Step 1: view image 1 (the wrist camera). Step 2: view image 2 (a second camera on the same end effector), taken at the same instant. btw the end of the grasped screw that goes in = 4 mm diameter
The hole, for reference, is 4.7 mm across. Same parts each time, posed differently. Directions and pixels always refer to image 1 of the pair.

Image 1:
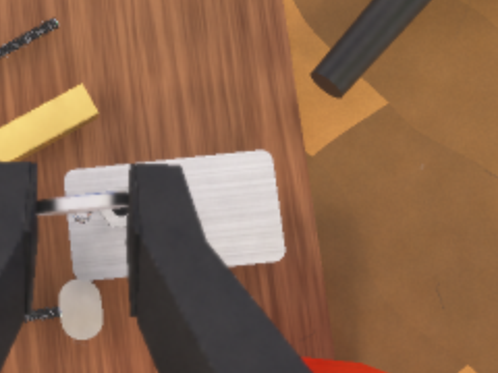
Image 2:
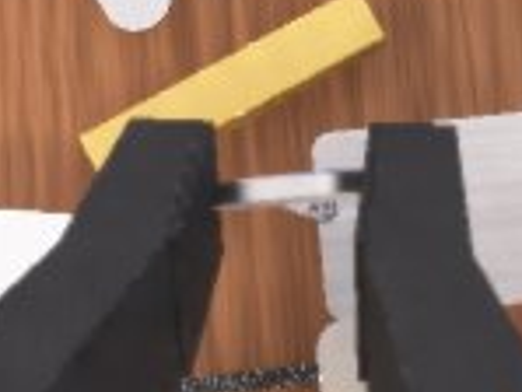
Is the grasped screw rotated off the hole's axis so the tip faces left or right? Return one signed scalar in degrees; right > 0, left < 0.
0
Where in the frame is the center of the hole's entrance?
(120, 206)
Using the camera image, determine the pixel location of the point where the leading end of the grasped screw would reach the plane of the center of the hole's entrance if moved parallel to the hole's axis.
(81, 219)
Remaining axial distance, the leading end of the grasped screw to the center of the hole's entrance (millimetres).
Unclear from this far: probably 4 to 28 mm. A closer look would settle it.

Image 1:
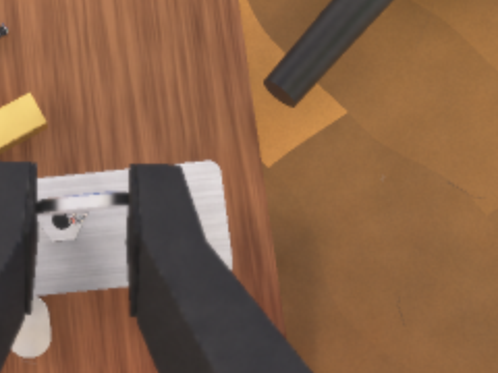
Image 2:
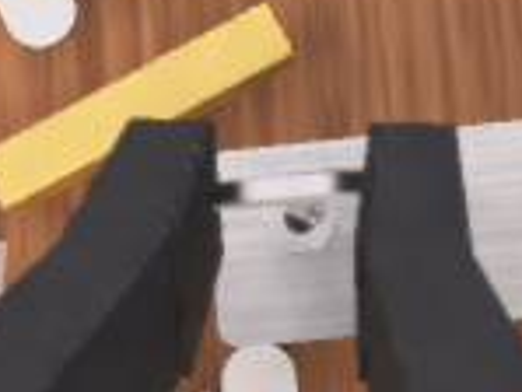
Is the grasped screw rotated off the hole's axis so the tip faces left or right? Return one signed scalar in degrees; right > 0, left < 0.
-2
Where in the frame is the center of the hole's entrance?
(61, 219)
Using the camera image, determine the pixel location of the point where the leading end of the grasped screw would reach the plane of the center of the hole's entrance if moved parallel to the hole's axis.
(75, 219)
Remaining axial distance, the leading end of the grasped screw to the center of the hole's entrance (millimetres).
Unclear from this far: probably 0 to 19 mm. A closer look would settle it.

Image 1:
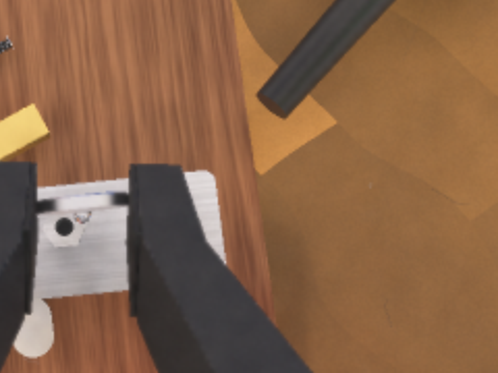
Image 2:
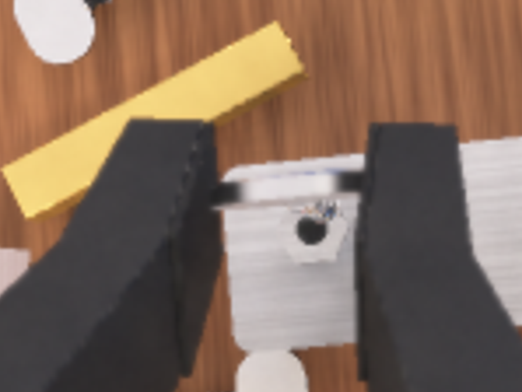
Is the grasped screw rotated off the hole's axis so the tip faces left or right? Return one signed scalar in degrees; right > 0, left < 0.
0
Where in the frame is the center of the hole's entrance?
(64, 226)
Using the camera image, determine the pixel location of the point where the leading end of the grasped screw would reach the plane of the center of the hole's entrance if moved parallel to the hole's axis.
(82, 220)
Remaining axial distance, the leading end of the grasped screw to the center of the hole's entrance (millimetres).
Unclear from this far: probably 7 to 31 mm. A closer look would settle it.
